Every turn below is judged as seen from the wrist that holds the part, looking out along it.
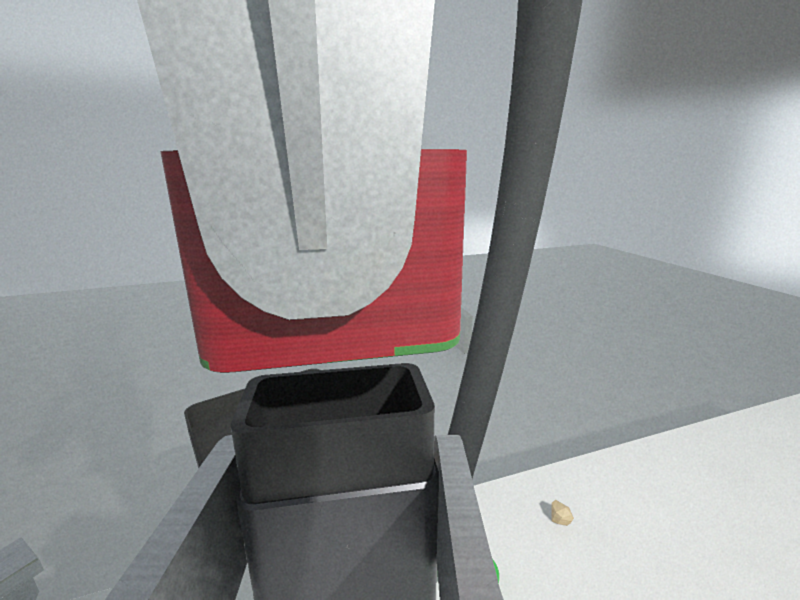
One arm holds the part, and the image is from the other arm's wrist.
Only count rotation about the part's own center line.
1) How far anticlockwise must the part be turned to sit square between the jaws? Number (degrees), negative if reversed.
-1
